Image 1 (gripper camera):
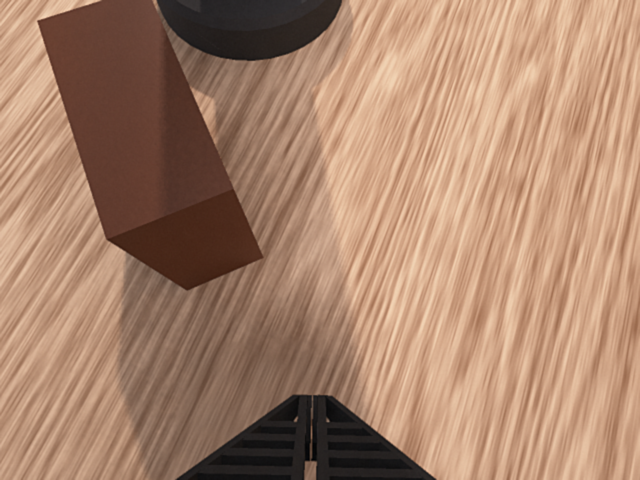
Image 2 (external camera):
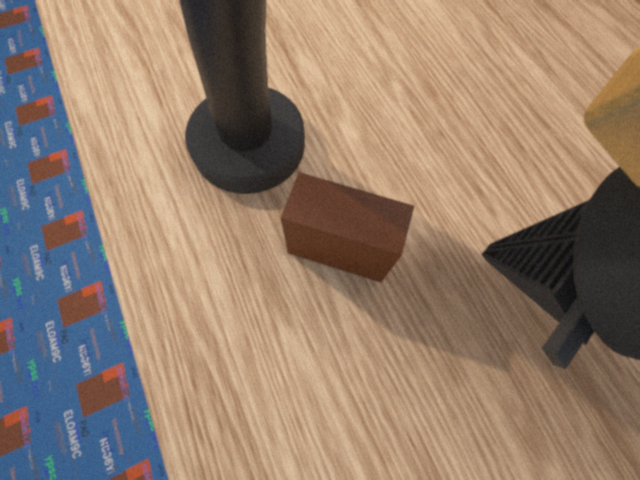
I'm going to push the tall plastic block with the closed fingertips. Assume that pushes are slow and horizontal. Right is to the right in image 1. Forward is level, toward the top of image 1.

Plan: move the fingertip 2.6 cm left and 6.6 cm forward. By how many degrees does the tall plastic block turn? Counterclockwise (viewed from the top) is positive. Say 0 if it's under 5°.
9

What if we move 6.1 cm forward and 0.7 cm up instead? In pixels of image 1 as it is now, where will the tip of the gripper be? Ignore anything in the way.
(313, 172)

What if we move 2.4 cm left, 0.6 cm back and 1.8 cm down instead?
(228, 420)

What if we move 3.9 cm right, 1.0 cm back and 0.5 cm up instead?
(476, 451)

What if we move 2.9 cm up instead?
(311, 417)

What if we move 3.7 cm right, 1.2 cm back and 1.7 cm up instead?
(491, 470)

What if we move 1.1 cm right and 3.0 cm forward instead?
(353, 286)
